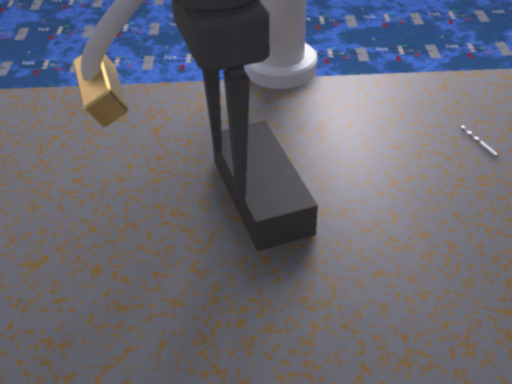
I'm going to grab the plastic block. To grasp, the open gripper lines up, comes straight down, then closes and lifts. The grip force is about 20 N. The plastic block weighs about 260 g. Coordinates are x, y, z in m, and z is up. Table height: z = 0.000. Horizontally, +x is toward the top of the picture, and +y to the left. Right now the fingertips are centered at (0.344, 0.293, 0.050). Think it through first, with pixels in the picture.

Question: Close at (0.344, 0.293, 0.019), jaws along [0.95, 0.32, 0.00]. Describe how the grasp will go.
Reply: Open fingertips: (221, 177) and (240, 220)
Their height above the table: 0.019 m
Way in: clear.
Between the pads: nothing. They close 0.003 m to the side of it.
Answer: The fingers miss it, and close on air.
